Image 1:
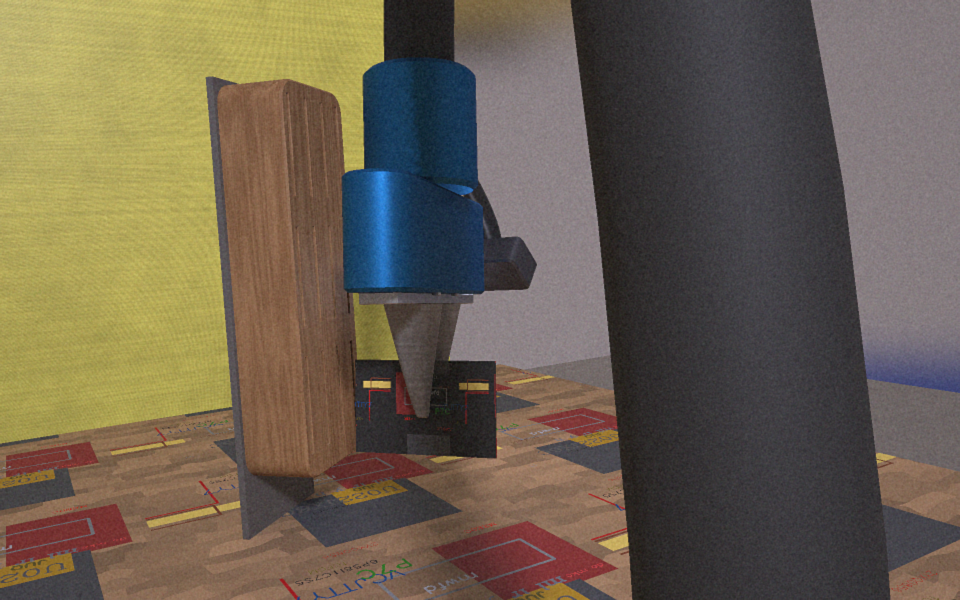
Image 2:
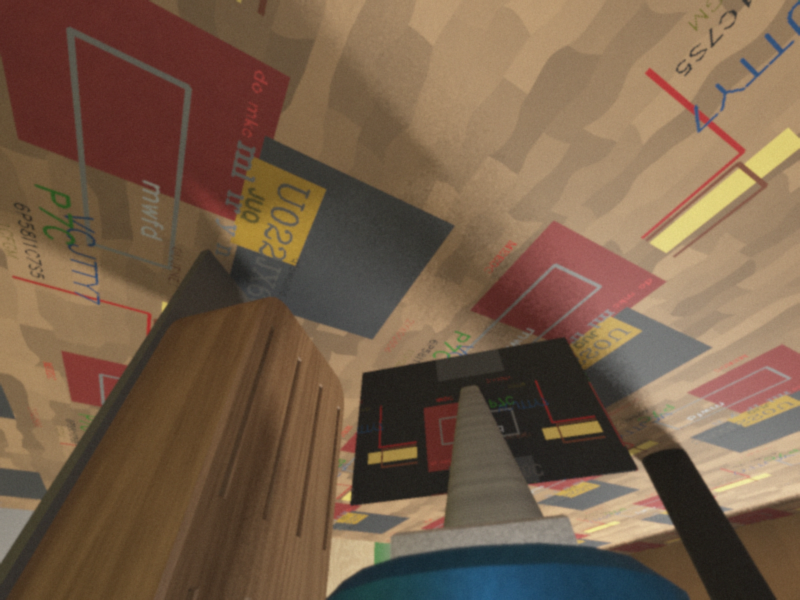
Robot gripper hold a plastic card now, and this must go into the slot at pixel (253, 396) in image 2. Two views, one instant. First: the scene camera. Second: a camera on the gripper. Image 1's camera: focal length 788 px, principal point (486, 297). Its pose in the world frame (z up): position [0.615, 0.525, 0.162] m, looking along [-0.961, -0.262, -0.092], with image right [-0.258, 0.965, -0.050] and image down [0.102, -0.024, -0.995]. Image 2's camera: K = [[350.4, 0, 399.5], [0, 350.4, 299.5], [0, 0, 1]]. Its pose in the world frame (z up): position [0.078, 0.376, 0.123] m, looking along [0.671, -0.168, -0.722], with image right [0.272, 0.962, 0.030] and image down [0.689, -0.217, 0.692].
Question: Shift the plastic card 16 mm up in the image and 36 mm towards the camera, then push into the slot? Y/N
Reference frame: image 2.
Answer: No. Roll the plastic card 6.2° counterclockwise, as seen from its back end. Then make that move, and slide it straight in.
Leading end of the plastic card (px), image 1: (355, 405)
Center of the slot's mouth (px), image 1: (354, 383)
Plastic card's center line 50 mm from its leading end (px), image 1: (435, 407)
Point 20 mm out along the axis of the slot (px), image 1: (383, 383)
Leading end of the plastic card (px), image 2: (357, 428)
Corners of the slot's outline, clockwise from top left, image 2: (272, 326), (275, 330), (225, 497), (219, 494)
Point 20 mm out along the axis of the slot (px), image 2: (314, 384)
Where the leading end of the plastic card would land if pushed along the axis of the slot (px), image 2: (312, 436)
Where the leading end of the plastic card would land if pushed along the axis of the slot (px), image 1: (326, 405)
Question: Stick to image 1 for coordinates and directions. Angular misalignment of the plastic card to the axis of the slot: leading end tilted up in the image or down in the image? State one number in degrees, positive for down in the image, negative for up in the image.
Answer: -0.9
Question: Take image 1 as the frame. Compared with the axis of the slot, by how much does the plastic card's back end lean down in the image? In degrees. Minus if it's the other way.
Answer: +0.9
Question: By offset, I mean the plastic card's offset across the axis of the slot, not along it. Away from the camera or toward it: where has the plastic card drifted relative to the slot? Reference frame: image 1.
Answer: Toward it
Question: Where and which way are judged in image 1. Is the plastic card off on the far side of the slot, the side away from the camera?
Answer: No
